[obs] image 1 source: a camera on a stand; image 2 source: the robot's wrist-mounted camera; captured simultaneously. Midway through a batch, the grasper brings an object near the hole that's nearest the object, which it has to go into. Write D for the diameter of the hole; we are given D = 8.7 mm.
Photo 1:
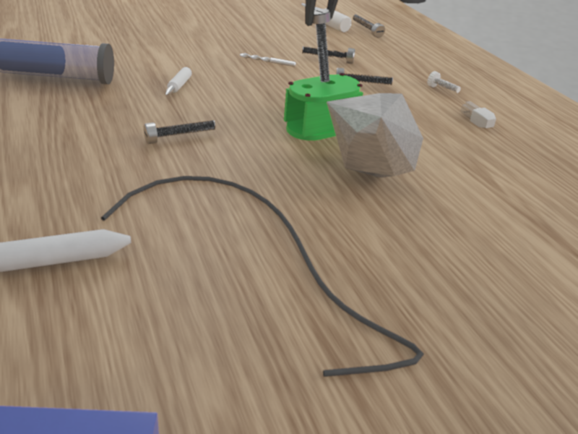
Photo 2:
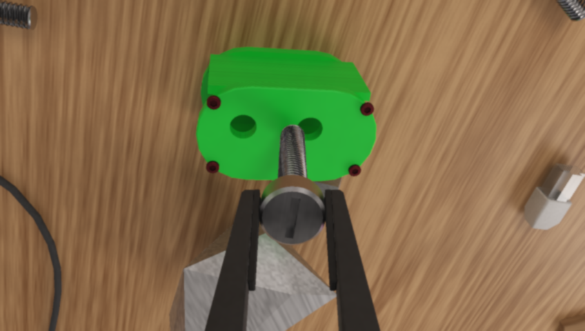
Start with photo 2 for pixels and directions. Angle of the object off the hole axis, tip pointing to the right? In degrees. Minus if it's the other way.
+4
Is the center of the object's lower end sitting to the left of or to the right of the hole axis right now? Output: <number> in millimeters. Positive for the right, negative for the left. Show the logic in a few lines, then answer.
Tip at (292, 135), hole at (309, 129)
Gap along the axis ≈ 2.4 mm
Pushed straight in, it lands at (291, 131)
Its miss has a component of 18.1 px to the left
Scale that way ≈ 3.05 px/mm
Offset = 18.1 / 3.05 = 5.9 mm
=> -5.9
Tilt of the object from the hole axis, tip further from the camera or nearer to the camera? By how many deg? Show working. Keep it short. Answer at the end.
If it were straight, the object would be seen about 30° from end-on
It's seen about 21° from end-on
Its back end leans 30 - 21 = 9° nearer to the camera, so its tip points further from the camera
=> 9° further
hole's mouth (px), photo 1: (330, 82)
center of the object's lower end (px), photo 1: (325, 80)
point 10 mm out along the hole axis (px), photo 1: (331, 70)
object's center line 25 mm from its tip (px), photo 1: (322, 49)
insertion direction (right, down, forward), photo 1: [-0.07, 0.82, 0.57]
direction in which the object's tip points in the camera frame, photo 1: [0.11, 0.85, 0.52]
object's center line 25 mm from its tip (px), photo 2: (292, 167)
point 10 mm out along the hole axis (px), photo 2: (314, 144)
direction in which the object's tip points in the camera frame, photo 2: [0.00, -0.41, 0.91]
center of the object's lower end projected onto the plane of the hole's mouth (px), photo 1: (324, 83)
